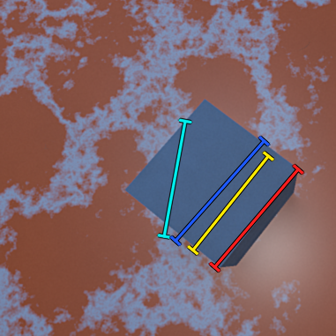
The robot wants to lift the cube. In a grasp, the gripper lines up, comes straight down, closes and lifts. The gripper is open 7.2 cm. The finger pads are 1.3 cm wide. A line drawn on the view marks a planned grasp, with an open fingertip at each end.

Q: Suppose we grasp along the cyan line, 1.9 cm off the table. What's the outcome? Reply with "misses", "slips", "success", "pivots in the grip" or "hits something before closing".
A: slips
